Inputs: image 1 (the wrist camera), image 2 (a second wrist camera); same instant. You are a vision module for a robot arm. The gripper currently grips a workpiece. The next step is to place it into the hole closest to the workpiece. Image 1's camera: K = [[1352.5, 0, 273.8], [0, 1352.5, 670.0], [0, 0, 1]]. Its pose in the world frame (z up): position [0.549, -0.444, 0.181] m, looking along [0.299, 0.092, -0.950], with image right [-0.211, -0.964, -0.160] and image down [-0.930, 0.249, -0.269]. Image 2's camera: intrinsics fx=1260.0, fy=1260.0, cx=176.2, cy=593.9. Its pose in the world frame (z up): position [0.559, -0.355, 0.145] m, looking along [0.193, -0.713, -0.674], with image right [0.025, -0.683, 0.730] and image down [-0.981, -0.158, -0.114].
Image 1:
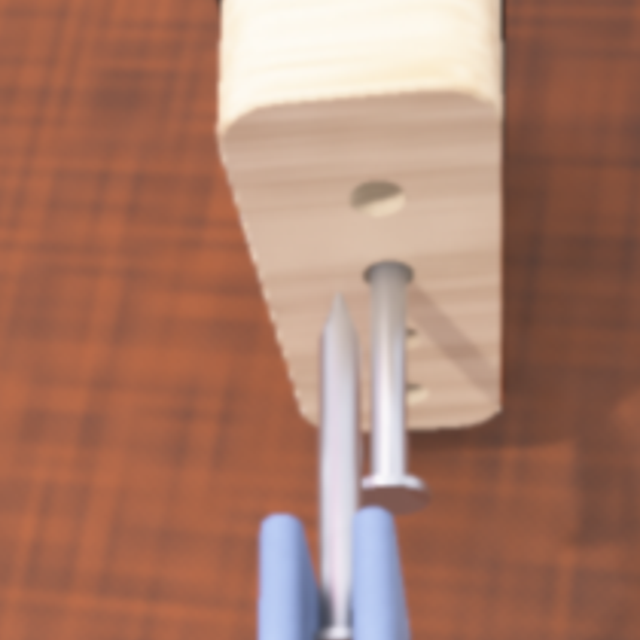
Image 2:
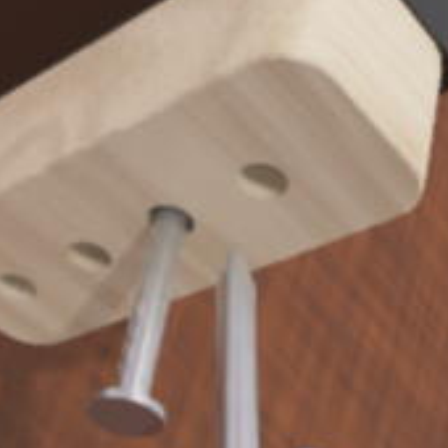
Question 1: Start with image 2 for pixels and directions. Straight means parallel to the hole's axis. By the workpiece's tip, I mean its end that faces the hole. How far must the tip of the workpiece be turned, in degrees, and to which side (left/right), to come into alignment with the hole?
9 degrees, right
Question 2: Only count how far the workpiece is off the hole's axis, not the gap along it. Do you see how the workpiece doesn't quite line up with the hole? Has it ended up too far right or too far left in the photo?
It's ended up too far left.
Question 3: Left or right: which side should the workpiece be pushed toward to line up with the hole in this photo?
right
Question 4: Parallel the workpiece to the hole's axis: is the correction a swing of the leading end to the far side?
No
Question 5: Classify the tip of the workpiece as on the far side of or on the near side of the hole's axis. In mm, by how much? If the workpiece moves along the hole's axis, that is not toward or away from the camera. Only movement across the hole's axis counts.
Near side, 3.5 mm
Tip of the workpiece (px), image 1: x=339, y=294
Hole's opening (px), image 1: x=377, y=198
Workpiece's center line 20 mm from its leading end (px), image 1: x=340, y=463
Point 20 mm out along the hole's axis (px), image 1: x=377, y=380
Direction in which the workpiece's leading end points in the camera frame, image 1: [0.01, -0.89, 0.46]
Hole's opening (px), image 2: x=262, y=181
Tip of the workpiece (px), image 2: x=235, y=243
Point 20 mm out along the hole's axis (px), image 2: x=232, y=335
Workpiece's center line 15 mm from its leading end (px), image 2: x=236, y=359
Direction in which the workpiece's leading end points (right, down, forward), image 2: [0.01, -0.89, 0.46]
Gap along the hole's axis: 11.3 mm
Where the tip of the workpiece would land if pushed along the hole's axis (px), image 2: x=253, y=156
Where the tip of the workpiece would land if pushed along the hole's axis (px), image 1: x=339, y=192
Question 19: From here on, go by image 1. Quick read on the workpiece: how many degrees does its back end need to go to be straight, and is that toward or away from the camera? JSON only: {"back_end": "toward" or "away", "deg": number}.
{"back_end": "away", "deg": 11}
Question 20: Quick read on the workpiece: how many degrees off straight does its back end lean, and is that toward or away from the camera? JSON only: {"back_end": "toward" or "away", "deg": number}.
{"back_end": "toward", "deg": 11}
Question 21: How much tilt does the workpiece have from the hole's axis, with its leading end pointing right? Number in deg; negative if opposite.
-1
